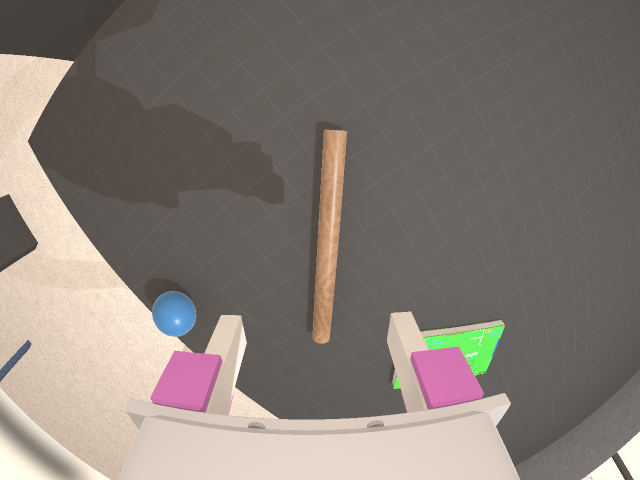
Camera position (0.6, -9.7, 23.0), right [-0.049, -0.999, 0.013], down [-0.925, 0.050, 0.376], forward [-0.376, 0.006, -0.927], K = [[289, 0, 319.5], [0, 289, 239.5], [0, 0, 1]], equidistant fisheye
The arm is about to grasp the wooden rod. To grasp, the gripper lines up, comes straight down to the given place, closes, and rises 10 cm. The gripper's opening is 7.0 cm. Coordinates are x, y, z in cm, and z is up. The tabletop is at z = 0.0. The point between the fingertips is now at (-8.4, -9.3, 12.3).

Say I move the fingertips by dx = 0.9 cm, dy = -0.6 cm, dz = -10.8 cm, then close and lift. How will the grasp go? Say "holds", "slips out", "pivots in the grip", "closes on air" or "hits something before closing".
slips out

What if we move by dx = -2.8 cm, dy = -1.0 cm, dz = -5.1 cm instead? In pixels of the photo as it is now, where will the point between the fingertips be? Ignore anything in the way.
(333, 312)

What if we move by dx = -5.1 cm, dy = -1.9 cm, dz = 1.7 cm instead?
(357, 416)

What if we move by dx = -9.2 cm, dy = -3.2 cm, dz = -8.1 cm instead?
(357, 348)

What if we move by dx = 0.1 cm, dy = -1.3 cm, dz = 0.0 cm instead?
(343, 327)
